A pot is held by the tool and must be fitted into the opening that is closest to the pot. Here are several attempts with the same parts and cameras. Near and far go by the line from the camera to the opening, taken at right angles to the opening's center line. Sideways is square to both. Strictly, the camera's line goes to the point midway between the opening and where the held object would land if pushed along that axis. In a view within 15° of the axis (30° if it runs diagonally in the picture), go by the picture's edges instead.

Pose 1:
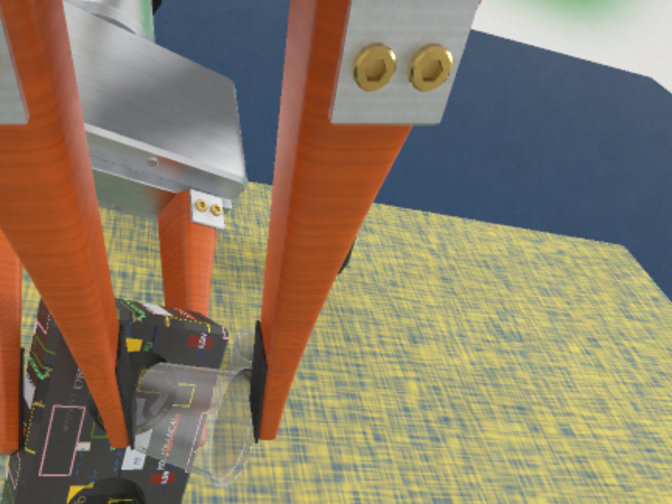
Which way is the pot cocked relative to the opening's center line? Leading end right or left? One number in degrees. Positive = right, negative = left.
-29

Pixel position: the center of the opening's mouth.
(134, 394)

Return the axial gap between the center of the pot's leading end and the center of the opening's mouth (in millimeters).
20 mm

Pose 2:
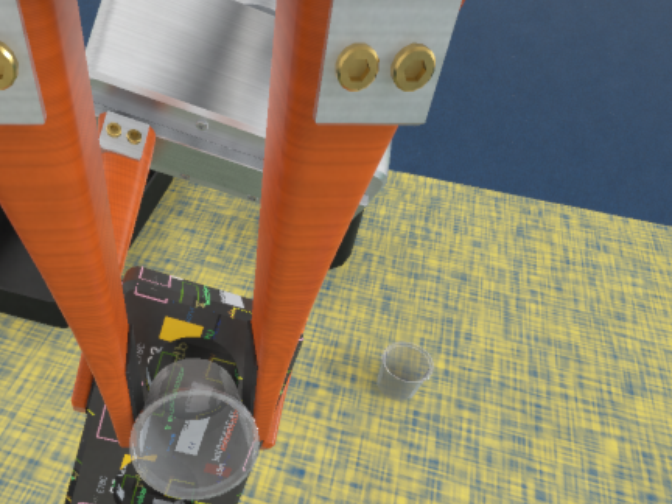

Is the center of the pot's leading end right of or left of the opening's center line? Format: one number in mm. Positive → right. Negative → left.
0

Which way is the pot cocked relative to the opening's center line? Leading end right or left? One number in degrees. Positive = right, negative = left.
0

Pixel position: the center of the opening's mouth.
(192, 379)

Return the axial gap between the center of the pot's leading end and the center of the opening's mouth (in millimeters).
14 mm

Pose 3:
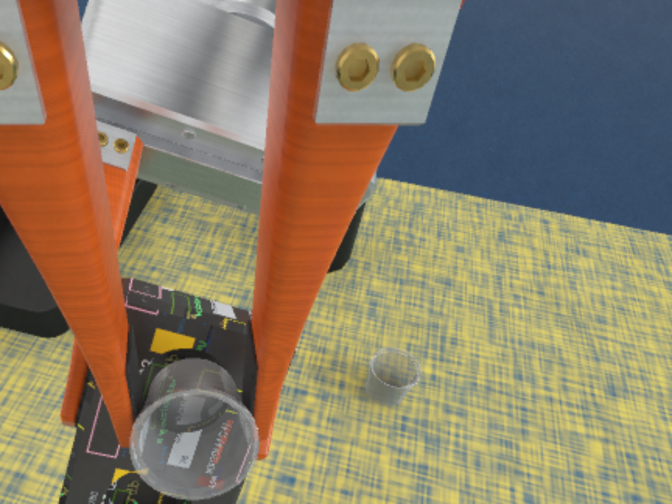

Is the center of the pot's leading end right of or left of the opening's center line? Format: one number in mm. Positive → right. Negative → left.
3

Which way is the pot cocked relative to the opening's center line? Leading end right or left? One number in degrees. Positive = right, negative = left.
2

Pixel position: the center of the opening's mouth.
(184, 392)

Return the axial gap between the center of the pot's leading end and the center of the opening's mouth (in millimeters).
10 mm

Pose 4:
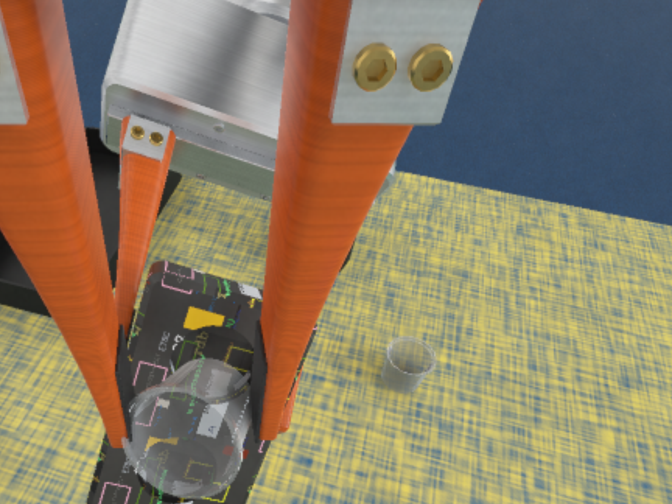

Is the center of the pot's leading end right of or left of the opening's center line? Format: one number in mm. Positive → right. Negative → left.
-2

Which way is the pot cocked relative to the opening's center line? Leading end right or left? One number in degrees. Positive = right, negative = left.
21

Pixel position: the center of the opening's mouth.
(213, 366)

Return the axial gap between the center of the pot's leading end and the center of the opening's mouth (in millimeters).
28 mm

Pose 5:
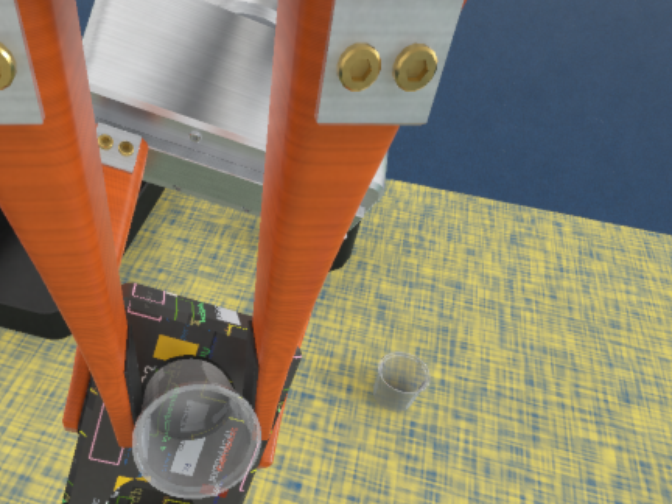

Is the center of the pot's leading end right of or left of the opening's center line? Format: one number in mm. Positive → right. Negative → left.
0

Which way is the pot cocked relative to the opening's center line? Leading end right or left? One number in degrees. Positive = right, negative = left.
-4

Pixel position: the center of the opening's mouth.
(187, 399)

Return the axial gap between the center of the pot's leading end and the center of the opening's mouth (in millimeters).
7 mm

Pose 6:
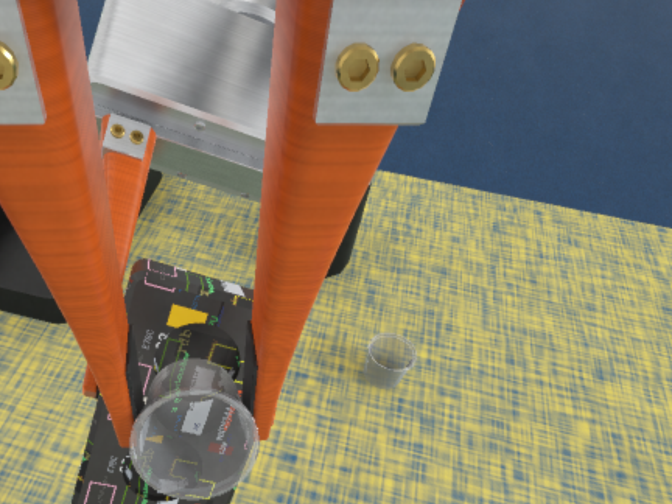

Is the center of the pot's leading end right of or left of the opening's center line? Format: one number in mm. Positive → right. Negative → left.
-3

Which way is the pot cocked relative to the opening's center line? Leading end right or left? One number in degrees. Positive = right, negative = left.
2

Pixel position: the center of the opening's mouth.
(197, 363)

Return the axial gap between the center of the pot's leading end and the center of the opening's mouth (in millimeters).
29 mm

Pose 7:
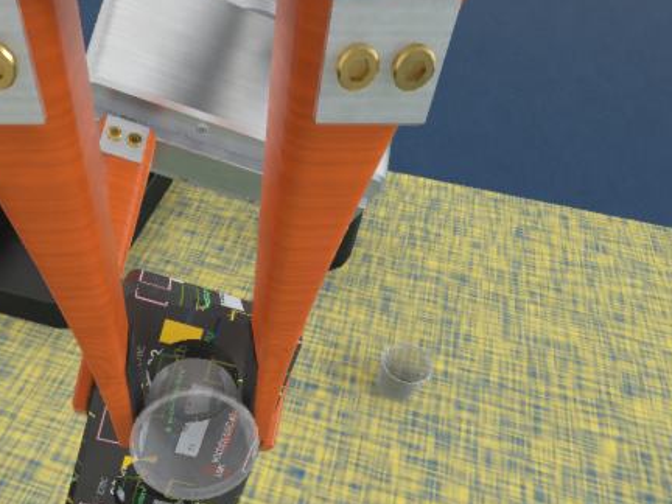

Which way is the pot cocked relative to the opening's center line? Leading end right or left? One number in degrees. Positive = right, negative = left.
0

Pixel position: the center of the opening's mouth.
(192, 382)

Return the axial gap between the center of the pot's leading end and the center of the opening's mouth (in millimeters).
15 mm

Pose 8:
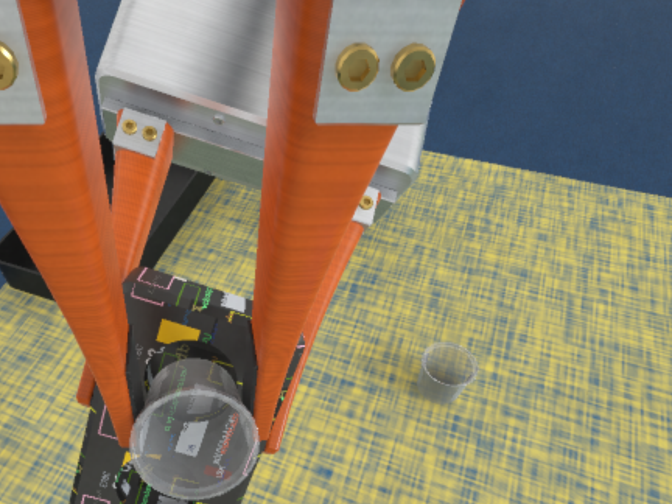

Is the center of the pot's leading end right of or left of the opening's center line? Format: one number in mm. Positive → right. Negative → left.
2

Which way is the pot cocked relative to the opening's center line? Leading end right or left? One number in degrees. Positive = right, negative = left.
-7

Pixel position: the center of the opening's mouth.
(190, 382)

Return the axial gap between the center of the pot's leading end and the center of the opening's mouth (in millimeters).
12 mm
